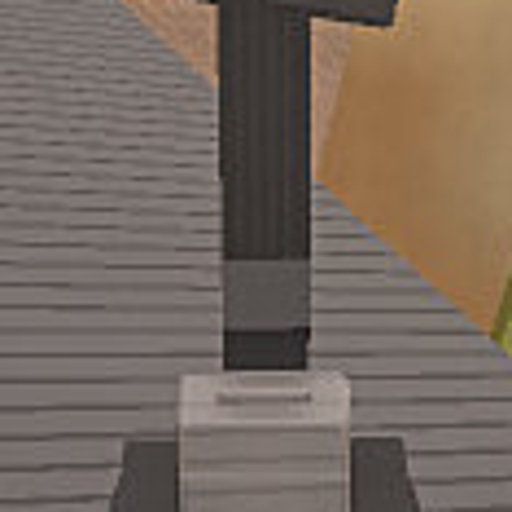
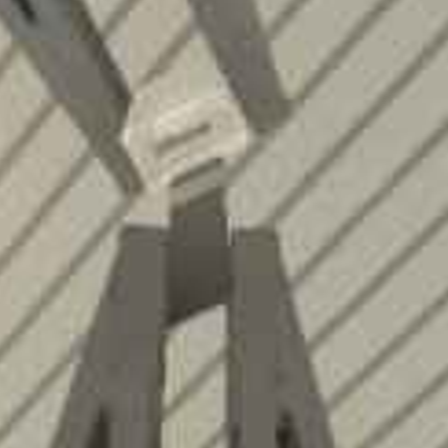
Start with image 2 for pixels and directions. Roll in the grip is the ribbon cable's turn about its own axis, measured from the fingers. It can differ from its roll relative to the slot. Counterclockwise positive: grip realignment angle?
-28.3°

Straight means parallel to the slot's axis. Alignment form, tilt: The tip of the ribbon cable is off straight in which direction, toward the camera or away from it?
The tip is off straight by 3.0° toward the camera.

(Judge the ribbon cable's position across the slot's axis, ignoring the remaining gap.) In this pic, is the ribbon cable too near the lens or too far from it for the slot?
Too far

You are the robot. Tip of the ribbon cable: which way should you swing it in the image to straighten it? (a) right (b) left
a

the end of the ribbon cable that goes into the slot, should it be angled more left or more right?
right

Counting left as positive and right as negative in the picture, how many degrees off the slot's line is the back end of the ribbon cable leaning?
-2.3°

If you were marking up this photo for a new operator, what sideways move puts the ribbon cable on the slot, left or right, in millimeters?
Left, 2.2 mm
